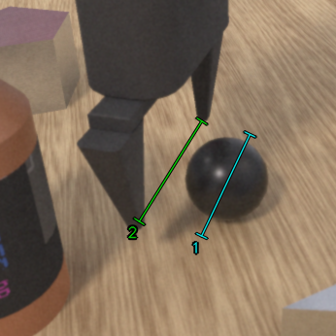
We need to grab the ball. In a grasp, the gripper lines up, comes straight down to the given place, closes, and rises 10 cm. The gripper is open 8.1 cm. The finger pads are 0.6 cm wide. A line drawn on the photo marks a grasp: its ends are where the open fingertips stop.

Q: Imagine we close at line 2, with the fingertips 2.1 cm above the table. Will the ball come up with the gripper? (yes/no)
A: no
